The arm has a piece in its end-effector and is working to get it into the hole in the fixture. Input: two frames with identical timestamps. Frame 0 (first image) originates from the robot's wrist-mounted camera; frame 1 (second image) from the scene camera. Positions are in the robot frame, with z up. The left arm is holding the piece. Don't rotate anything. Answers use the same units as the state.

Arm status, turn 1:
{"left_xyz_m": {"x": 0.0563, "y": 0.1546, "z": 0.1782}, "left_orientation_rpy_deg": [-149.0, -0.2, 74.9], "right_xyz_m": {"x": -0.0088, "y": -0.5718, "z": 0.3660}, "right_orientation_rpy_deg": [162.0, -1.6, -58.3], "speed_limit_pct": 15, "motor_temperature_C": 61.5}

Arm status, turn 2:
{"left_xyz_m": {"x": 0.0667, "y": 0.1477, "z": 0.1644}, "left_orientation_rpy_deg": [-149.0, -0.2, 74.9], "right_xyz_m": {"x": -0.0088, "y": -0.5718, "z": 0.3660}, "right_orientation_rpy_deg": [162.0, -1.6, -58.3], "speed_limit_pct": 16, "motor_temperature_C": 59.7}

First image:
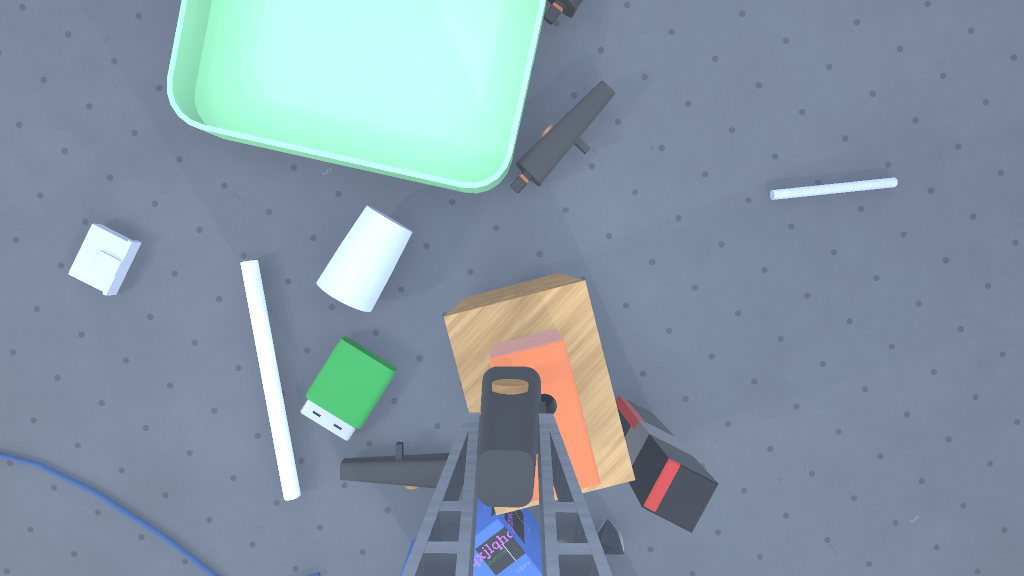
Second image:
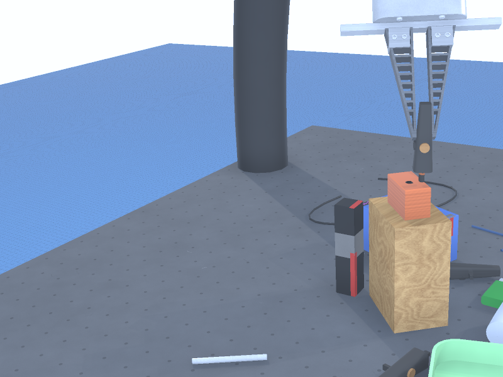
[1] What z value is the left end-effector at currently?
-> 0.1644 m
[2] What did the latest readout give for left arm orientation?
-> [-149.0, -0.2, 74.9]
